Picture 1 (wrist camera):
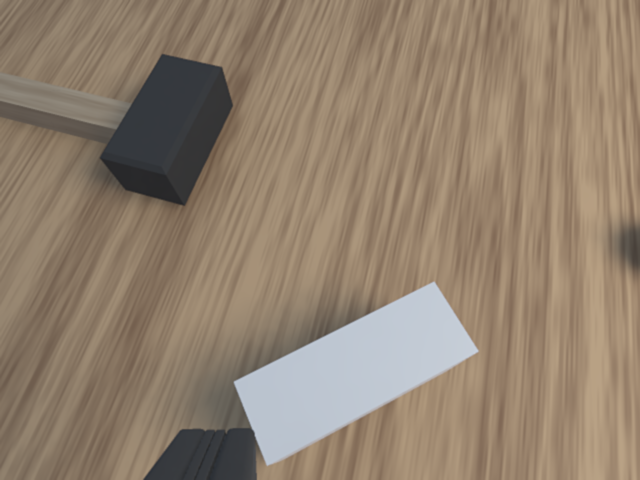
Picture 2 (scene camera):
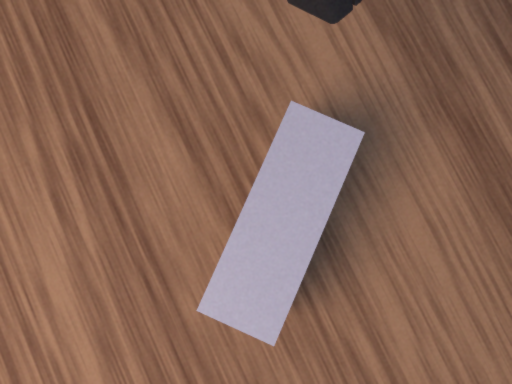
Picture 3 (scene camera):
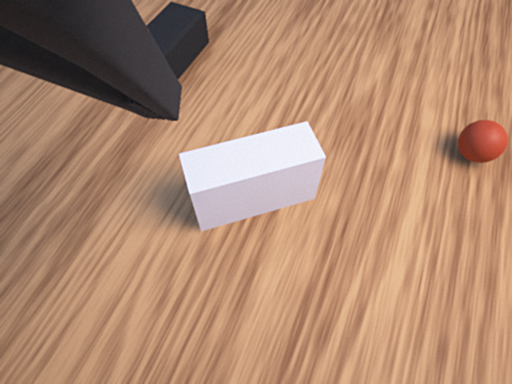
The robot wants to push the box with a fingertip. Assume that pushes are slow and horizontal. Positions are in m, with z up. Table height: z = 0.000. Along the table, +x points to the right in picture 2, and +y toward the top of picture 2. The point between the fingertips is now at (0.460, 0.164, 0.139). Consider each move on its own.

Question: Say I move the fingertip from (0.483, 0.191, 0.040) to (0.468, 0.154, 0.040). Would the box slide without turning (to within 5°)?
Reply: Yes.

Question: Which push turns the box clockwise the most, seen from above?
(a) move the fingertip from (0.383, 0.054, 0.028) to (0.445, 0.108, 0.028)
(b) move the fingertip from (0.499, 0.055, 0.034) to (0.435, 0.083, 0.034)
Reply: (b)

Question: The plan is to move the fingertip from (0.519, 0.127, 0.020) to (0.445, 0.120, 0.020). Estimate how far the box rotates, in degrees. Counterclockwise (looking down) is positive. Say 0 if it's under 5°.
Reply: 66

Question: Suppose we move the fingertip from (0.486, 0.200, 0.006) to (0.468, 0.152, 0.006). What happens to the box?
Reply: It slides along with almost no turn.

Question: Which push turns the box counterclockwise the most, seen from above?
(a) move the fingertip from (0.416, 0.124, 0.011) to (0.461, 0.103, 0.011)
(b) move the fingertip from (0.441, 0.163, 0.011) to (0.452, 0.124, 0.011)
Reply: (a)
